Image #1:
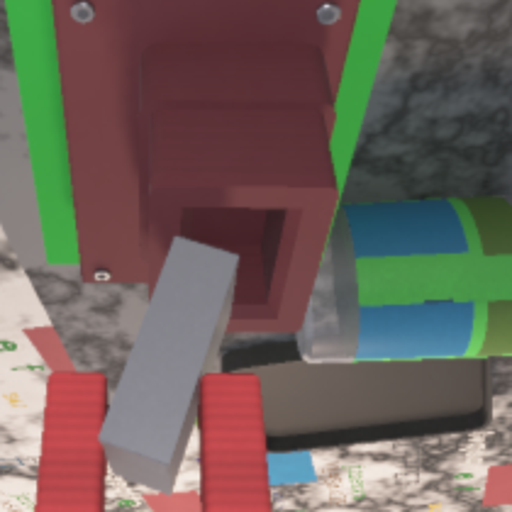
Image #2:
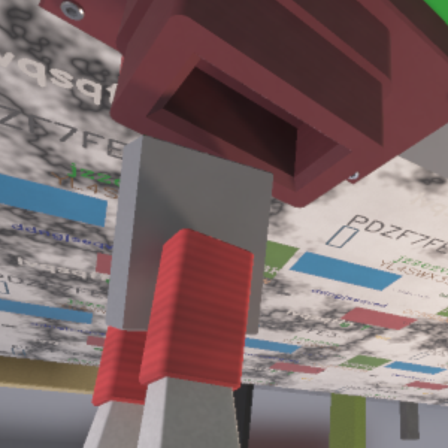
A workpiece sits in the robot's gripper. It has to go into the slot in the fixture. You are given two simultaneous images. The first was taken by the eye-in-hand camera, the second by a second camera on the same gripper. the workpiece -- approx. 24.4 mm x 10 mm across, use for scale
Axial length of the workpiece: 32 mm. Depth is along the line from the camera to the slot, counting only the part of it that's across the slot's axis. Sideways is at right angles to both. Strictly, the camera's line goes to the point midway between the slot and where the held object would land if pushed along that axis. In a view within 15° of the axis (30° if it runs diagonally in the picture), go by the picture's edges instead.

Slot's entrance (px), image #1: (233, 268)
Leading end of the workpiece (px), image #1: (205, 276)
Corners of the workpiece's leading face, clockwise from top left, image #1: (175, 234), (239, 254), (230, 313), (176, 295)
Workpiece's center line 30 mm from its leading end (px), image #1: (141, 457)
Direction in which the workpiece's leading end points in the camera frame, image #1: [0.34, -0.81, 0.47]
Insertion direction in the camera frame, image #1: [0.01, -0.75, 0.66]
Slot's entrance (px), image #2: (253, 135)
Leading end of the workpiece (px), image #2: (202, 159)
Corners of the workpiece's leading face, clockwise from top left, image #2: (123, 145), (142, 133), (273, 172), (248, 179)
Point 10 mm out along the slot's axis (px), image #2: (249, 177)
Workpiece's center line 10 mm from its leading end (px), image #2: (197, 212)
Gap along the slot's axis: 6.4 mm
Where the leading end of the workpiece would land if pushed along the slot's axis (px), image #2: (207, 132)
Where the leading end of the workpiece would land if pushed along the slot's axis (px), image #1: (203, 244)
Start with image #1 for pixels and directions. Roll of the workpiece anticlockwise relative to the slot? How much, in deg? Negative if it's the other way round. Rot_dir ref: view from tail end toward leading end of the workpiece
0
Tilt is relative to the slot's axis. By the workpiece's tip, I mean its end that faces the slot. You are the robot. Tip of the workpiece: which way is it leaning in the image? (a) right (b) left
a
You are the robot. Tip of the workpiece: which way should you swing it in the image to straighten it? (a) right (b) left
b
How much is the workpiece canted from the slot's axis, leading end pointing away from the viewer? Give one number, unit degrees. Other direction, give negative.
-9
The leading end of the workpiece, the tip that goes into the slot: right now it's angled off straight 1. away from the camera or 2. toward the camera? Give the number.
2
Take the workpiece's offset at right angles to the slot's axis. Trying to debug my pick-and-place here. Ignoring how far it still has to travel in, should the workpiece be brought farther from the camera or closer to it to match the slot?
Farther
